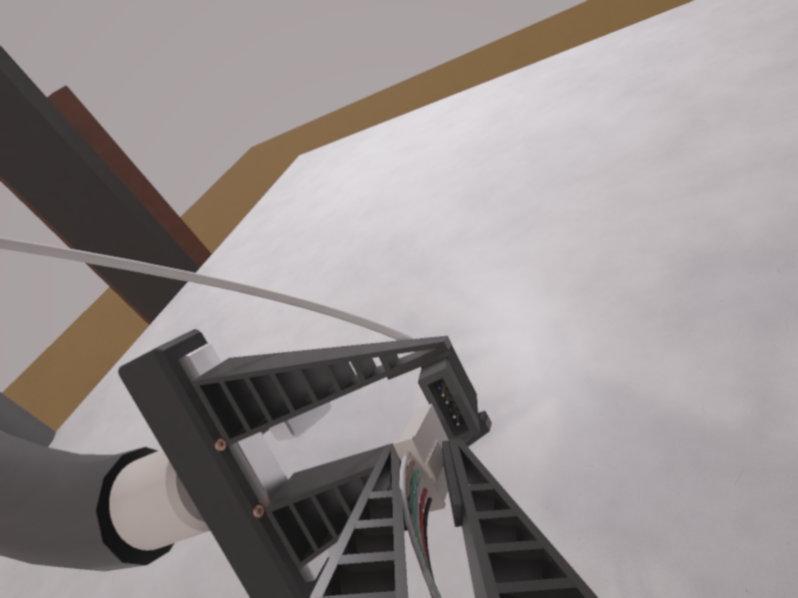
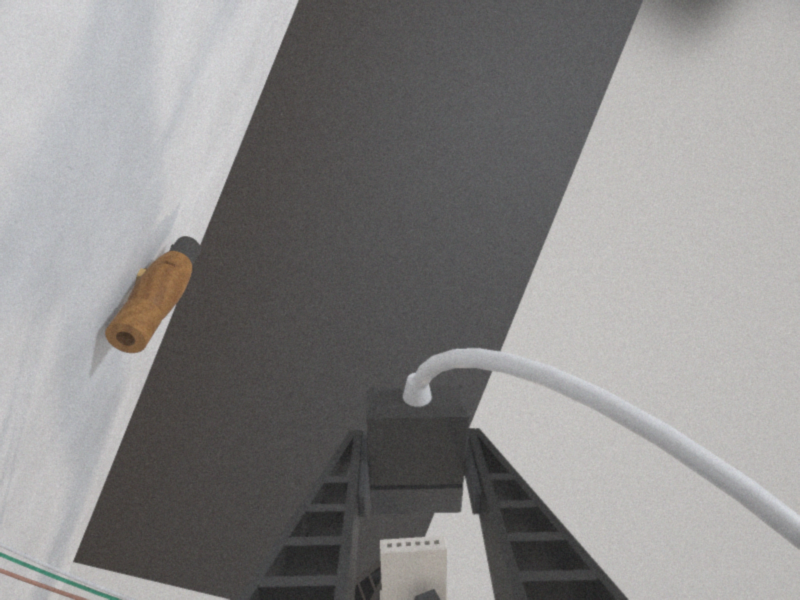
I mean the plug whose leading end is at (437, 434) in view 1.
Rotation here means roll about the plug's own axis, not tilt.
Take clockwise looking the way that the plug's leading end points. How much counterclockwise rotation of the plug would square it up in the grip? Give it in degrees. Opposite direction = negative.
-22

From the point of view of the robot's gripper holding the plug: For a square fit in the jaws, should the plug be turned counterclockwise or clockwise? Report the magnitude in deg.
clockwise, 22 degrees

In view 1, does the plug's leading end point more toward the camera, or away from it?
away
